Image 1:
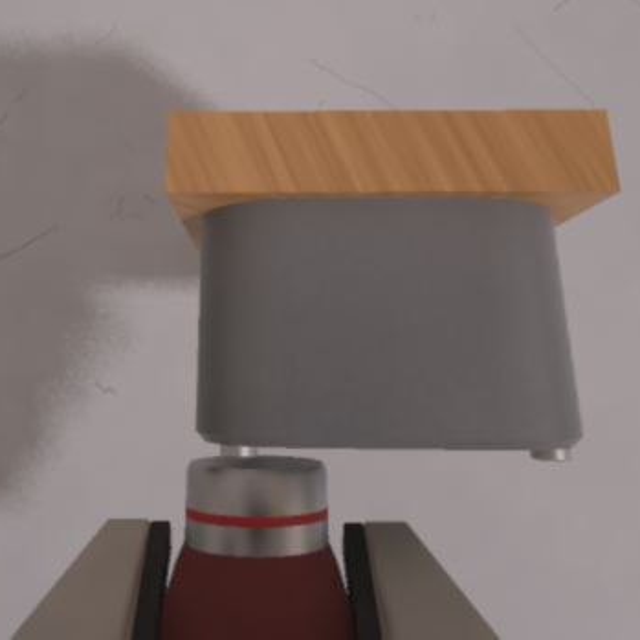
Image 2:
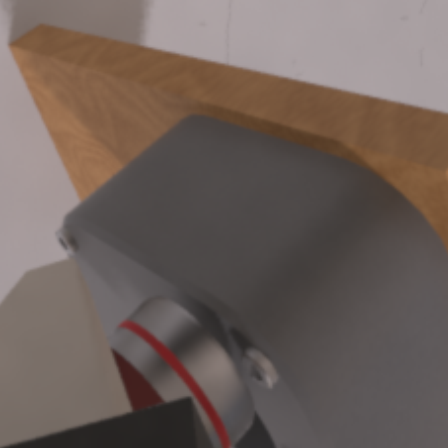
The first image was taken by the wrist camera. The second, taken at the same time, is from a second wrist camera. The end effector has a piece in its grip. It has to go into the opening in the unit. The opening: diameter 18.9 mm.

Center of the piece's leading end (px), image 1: [256, 461]
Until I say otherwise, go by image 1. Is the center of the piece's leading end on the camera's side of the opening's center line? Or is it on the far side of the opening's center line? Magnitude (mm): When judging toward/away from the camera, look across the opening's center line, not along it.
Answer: 6.4 mm to the camera's side
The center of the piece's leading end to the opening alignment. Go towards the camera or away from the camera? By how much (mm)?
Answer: 6.4 mm away
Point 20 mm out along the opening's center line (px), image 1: [374, 622]
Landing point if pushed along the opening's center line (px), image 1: [256, 438]
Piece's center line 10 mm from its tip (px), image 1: [256, 558]
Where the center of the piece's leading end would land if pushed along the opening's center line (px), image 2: [214, 340]
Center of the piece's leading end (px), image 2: [199, 356]
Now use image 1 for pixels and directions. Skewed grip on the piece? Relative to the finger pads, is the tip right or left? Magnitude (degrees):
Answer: 0°
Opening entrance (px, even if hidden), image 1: [366, 436]
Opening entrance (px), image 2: [218, 402]
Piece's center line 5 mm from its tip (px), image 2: [169, 389]
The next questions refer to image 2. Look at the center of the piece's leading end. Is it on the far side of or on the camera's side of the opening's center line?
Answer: Camera's side
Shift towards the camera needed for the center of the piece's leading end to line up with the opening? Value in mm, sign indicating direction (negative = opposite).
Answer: -14.1
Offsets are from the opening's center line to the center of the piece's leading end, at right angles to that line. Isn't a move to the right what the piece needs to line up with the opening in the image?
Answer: Yes
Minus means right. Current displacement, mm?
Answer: 4.8 mm
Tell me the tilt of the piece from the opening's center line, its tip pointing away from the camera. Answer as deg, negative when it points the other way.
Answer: 0
